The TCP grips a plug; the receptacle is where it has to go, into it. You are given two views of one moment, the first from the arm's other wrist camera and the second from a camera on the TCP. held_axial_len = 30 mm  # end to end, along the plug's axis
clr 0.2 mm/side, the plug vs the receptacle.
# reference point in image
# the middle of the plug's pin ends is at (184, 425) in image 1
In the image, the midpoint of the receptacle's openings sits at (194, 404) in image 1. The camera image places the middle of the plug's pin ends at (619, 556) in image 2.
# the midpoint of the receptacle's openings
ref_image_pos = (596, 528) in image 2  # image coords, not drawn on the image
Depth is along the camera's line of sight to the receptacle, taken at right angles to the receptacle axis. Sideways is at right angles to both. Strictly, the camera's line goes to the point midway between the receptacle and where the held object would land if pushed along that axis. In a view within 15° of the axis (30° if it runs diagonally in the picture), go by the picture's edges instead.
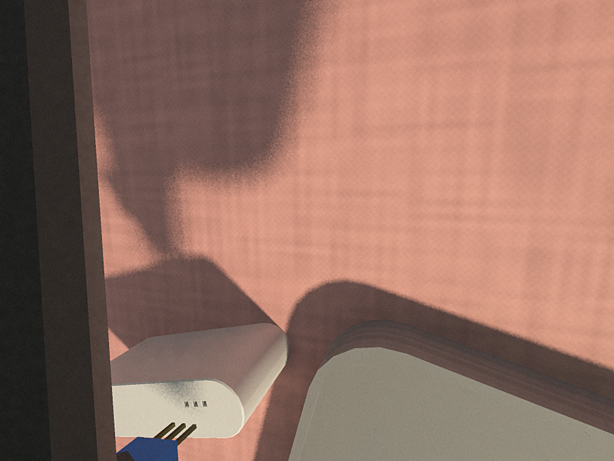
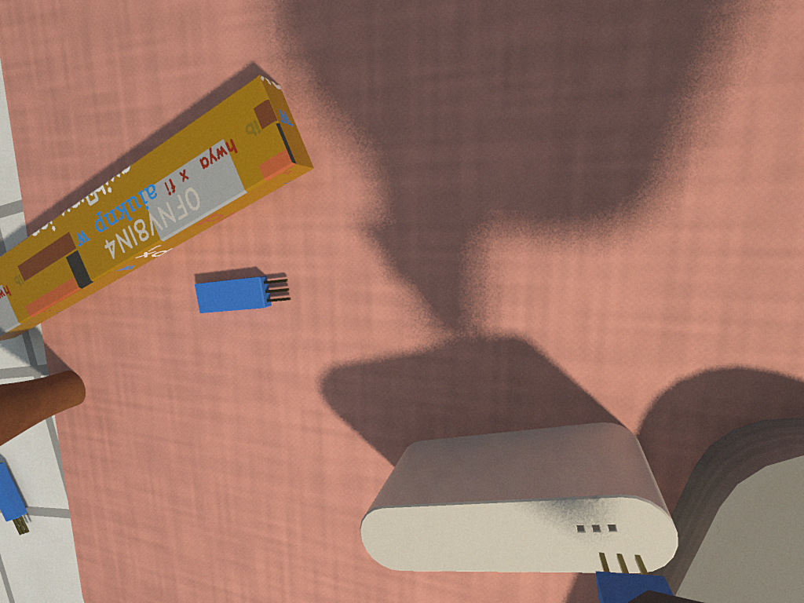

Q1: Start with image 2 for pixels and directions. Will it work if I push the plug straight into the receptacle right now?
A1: No. Swing the plug's tail end 4 degrees to the left and 9 degrees further from the camera, pivoting on its tip. Turn it 7 degrees anticlockwise, as seen from its tail end. Move the plug 3 mm to the left. Then slide it straight in.
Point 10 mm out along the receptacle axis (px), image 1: (162, 437)
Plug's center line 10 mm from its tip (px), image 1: (147, 457)
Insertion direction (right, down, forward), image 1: [0.31, -0.17, 0.94]
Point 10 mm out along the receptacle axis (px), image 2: (603, 572)
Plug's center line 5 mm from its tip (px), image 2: (626, 575)
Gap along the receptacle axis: 7 mm
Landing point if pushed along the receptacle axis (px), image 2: (613, 527)
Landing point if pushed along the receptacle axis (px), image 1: (204, 403)
